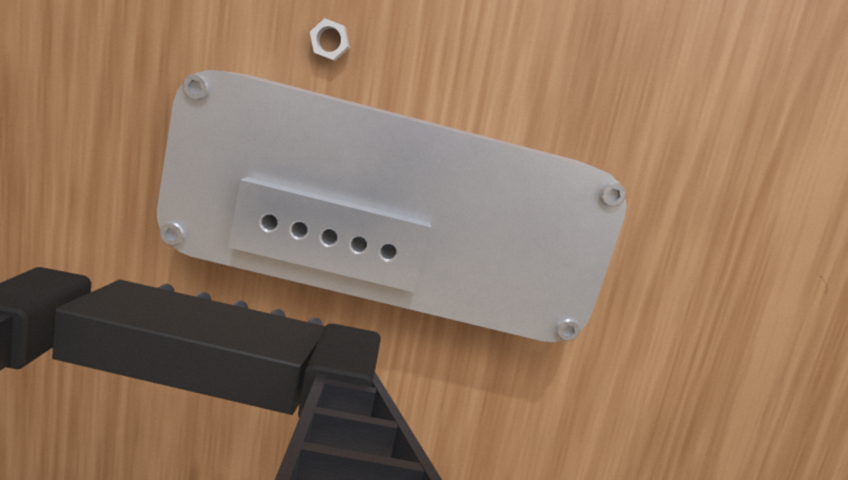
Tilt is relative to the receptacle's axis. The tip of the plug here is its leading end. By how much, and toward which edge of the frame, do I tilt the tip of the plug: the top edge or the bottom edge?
2° toward the top edge
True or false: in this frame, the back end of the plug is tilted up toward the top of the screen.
True
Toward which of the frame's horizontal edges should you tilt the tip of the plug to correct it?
Toward the top edge
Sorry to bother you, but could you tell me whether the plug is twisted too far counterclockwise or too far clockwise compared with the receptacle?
Counterclockwise
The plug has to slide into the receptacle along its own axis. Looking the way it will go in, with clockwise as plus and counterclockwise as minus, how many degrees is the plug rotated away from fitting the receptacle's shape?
-3°
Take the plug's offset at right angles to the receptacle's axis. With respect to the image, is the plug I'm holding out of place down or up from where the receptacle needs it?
down
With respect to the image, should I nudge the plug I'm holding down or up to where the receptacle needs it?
up
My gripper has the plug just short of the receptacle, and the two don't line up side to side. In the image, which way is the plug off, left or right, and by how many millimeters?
Left, 13.3 mm
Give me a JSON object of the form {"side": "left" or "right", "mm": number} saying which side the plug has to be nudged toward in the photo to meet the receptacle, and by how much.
{"side": "right", "mm": 13.3}
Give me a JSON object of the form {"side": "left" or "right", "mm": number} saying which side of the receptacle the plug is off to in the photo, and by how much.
{"side": "left", "mm": 13.3}
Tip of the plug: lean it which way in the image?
Left
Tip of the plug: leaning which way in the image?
Right
